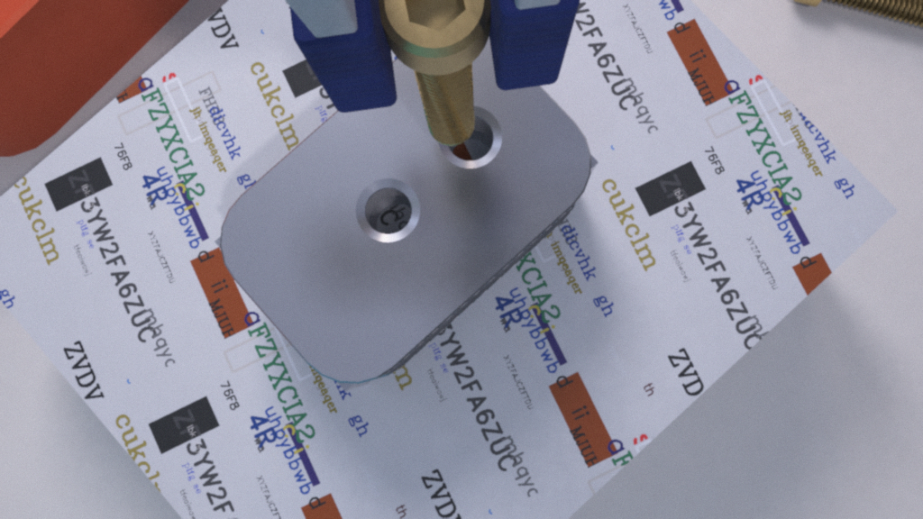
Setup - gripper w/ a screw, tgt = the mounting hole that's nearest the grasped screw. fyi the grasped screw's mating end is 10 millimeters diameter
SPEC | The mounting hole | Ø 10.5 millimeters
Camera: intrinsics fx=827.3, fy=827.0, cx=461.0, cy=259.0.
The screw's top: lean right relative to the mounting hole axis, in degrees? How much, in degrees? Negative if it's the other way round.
0
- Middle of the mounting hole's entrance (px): (470, 136)
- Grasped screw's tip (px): (451, 123)
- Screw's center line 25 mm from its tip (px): (446, 86)
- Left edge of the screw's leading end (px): (428, 124)
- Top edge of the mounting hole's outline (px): (470, 114)
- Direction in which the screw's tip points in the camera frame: [0.02, 0.11, 0.99]
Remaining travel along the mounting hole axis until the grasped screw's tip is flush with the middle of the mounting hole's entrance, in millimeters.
Hard to tell when looking along the axis: probably 3 to 23 mm. A side view would help.
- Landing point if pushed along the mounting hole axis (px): (452, 136)
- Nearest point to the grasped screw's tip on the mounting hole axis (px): (469, 124)
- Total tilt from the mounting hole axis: 0°
